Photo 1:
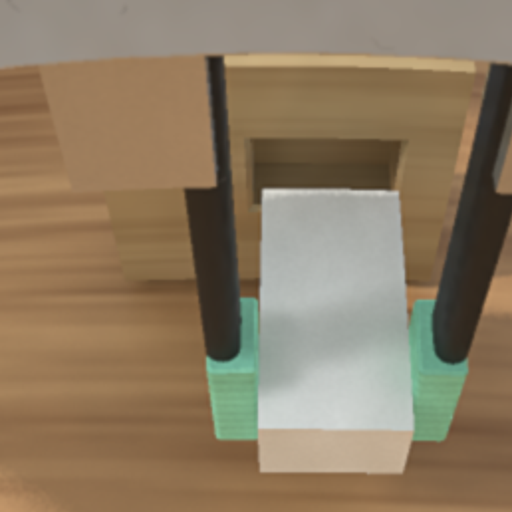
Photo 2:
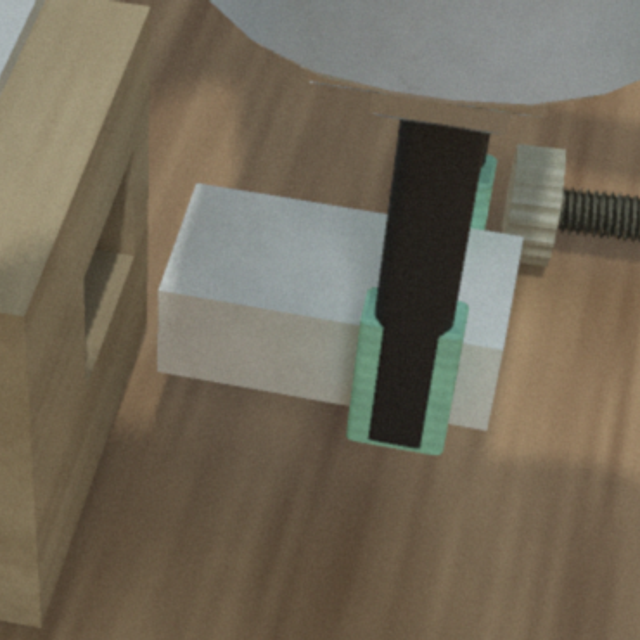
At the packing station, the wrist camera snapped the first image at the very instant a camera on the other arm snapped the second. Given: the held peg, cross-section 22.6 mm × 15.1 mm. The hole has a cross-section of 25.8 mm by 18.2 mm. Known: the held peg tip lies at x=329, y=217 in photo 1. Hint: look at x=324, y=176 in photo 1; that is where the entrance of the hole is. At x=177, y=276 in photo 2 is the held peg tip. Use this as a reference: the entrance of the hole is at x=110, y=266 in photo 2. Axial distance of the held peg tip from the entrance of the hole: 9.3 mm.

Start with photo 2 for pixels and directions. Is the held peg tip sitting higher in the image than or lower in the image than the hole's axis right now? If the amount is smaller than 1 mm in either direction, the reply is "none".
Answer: none
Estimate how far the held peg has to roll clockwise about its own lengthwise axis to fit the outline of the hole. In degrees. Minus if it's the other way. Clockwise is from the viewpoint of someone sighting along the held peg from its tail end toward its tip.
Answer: 0
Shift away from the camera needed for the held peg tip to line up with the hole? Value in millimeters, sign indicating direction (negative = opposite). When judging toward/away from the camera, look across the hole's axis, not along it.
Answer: -0.7
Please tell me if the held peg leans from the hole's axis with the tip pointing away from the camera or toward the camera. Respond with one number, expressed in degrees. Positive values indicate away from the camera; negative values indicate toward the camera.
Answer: 0
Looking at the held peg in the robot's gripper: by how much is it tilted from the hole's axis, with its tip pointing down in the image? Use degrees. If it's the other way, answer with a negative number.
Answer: 0
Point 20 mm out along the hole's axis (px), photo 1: x=327, y=264
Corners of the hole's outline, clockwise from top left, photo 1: x=250, y=142, x=402, y=144, x=392, y=209, x=252, y=208
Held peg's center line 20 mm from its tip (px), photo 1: x=331, y=311
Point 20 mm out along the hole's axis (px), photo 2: x=251, y=290
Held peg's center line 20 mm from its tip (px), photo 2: x=319, y=301
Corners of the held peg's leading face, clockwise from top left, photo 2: x=196, y=182, x=193, y=264, x=157, y=371, x=158, y=290
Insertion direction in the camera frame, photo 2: [-0.97, -0.18, 0.13]
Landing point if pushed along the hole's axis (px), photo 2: x=111, y=265
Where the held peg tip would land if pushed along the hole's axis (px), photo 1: x=327, y=178
